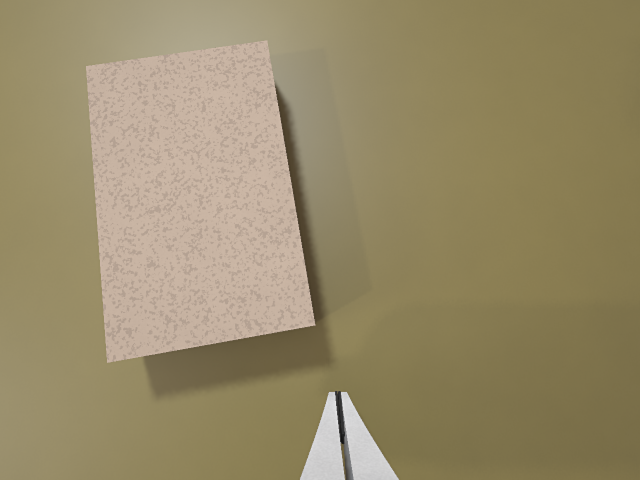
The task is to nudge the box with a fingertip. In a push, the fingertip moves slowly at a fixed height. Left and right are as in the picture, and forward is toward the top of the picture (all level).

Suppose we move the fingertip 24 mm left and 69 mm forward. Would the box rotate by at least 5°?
Yes.
